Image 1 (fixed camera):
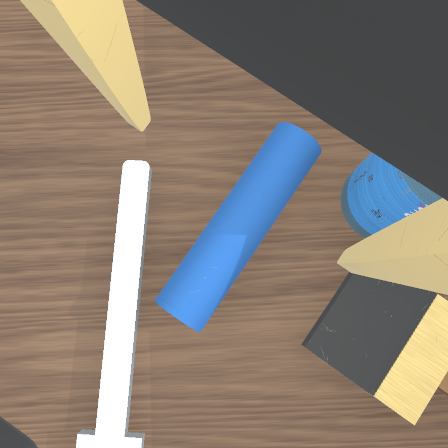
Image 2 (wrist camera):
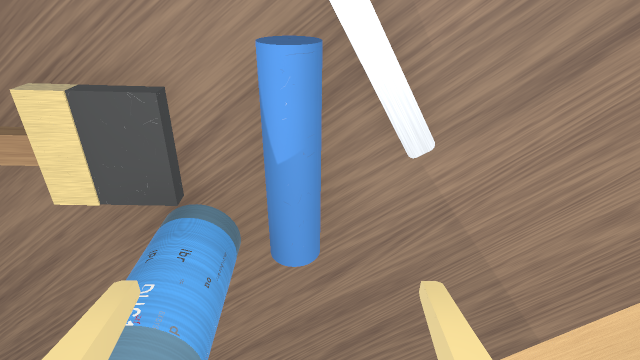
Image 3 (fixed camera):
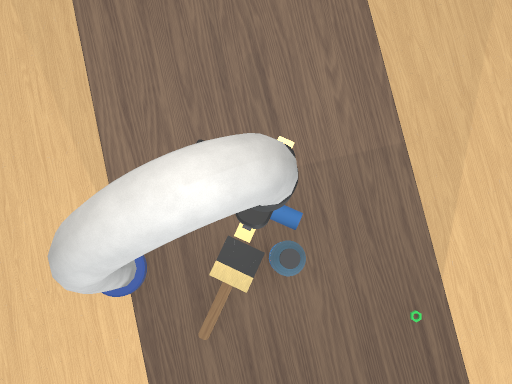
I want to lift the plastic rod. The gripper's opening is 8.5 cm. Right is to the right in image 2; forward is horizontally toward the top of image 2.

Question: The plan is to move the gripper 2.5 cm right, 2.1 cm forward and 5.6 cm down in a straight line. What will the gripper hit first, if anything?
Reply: Nothing
